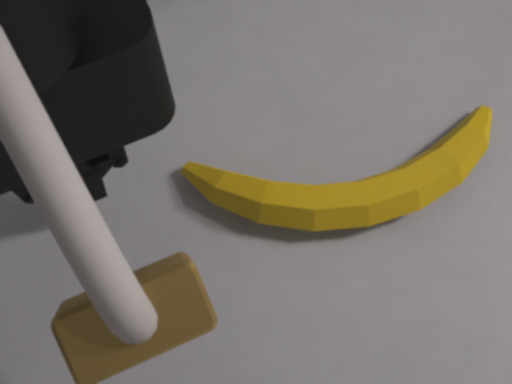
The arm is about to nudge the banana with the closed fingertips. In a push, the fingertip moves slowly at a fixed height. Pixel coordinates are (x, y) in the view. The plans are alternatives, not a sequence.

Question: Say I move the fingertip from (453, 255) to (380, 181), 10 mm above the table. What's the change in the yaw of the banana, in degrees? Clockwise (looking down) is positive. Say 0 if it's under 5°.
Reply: -13

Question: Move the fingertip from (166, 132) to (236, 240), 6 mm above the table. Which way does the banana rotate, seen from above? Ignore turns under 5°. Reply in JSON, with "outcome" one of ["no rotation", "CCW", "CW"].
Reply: {"outcome": "CCW"}
